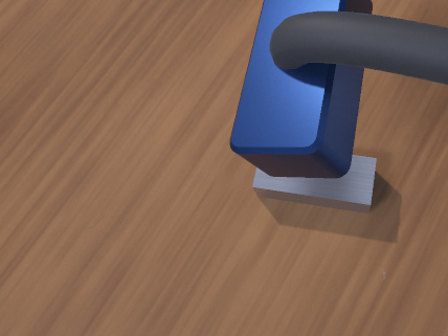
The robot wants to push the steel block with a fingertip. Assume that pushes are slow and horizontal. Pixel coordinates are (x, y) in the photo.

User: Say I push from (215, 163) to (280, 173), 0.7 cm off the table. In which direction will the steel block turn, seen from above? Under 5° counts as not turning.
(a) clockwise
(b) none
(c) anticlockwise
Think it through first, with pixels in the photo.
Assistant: In the photo, it goes mostly right.
The center of mass is at (315, 177).
The push's line passes through the center of mass.
Pushing right, through the center of mass, slides it with almost no turn.
Answer: b
